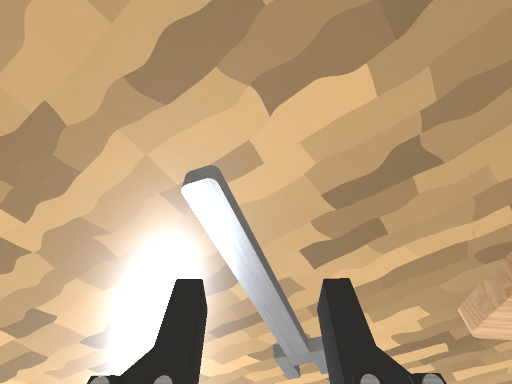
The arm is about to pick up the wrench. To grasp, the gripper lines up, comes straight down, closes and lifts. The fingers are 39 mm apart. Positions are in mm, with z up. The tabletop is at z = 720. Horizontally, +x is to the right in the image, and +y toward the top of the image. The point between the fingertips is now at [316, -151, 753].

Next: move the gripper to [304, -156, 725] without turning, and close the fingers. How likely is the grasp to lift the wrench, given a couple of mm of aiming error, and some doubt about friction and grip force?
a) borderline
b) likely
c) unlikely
b

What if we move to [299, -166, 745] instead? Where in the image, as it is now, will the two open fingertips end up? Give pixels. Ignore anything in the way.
[168, 300] and [268, 299]

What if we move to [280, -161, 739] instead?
[120, 278] and [219, 278]

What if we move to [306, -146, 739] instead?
[181, 252] and [288, 251]

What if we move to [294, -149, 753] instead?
[138, 292] and [254, 292]

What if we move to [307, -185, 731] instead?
[198, 294] and [283, 294]
